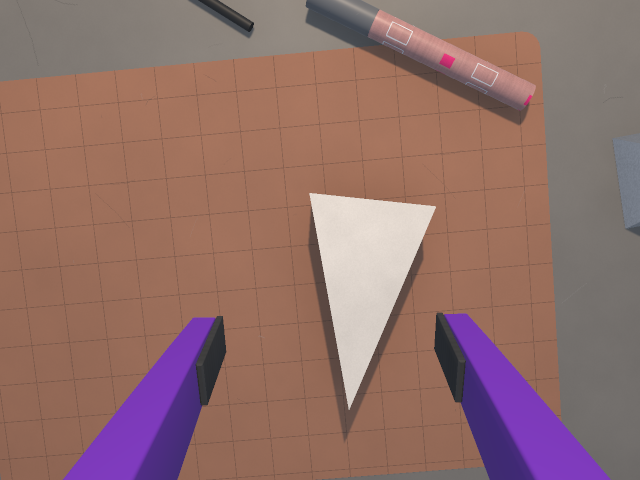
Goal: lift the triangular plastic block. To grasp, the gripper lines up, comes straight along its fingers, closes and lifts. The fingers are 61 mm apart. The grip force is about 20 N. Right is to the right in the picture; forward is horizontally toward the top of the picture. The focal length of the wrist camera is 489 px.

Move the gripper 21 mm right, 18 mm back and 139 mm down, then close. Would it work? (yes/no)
yes

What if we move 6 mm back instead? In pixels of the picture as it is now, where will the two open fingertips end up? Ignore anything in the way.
(225, 354) and (434, 351)

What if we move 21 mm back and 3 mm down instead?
(228, 400) and (431, 397)
